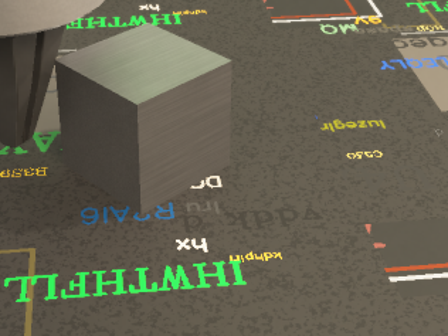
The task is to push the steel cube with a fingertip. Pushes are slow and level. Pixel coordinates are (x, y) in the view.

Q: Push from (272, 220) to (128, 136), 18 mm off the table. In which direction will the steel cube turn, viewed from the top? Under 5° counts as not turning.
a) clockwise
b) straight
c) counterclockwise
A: a
